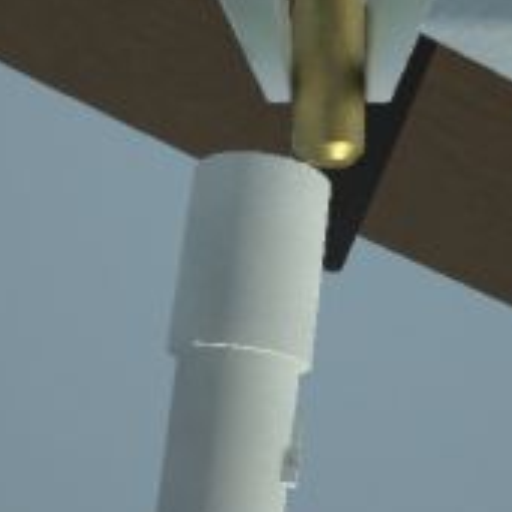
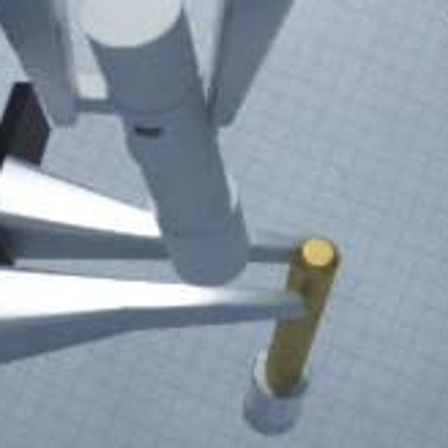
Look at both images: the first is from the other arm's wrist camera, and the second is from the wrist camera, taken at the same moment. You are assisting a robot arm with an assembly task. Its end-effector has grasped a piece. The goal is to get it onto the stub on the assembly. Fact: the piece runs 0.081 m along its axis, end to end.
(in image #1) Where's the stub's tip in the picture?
[328, 163]
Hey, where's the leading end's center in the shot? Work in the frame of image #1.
[262, 178]
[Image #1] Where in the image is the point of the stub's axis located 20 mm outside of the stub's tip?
[328, 294]
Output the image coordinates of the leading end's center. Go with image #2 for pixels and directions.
[210, 252]
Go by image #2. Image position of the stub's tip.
[317, 252]
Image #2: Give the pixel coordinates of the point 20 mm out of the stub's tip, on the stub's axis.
[331, 204]
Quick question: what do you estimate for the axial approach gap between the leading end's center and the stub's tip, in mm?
7.0 mm
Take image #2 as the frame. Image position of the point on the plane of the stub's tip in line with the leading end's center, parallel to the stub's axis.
[208, 268]
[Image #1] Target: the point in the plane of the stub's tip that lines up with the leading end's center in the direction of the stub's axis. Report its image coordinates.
[263, 125]
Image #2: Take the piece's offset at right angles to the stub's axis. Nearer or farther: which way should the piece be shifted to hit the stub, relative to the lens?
Farther
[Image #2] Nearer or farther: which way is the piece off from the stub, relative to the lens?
Nearer
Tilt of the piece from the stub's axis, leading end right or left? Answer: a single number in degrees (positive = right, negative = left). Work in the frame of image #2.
+10
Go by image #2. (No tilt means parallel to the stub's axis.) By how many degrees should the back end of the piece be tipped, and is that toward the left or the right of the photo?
10°, toward the right.
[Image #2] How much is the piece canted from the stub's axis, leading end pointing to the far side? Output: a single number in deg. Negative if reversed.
+6
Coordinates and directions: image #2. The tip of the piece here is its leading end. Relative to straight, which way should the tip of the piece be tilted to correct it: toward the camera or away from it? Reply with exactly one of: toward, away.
toward
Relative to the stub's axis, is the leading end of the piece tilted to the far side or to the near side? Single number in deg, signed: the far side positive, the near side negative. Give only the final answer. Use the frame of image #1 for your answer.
+10
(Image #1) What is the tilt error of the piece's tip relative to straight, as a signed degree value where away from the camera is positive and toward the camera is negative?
+10°
